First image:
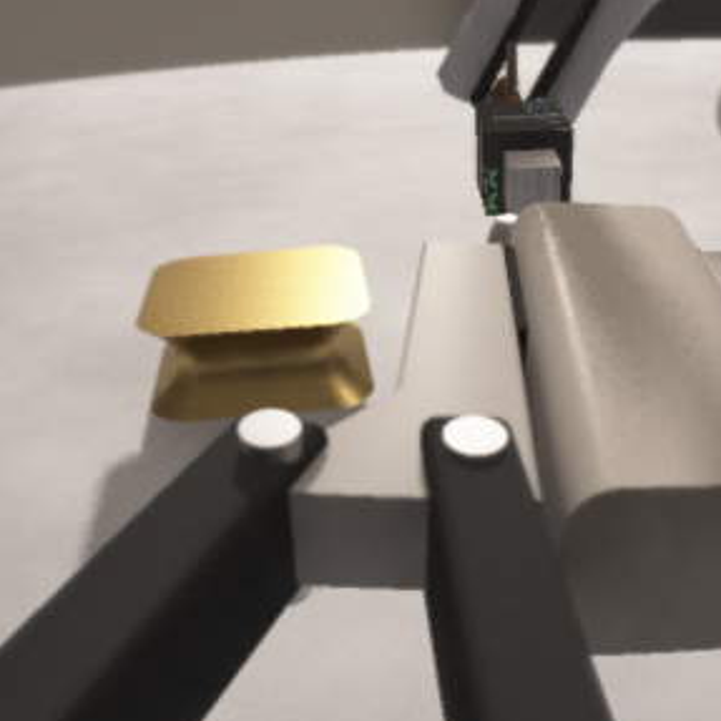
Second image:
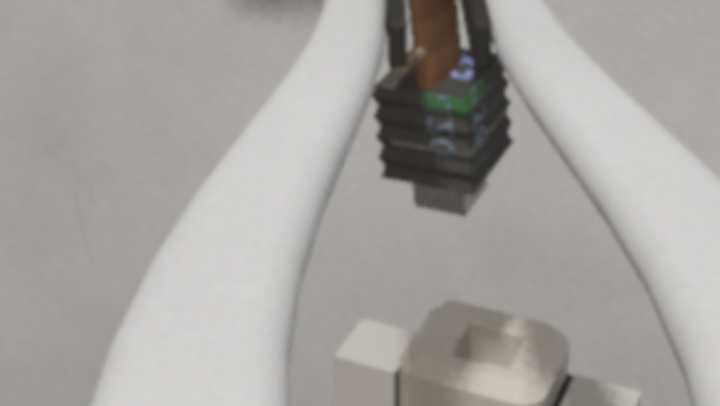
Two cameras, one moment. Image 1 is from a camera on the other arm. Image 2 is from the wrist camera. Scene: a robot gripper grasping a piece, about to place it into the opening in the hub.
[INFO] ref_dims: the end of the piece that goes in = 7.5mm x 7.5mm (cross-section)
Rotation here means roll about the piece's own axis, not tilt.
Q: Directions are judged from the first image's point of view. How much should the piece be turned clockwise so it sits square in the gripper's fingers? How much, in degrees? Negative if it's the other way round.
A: 28
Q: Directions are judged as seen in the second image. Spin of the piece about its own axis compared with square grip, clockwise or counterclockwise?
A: Clockwise
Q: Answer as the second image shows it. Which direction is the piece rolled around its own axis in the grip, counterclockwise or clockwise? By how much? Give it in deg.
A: Clockwise, 28°
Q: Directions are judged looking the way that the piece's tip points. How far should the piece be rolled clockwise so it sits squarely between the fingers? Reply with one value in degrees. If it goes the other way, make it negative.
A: -28
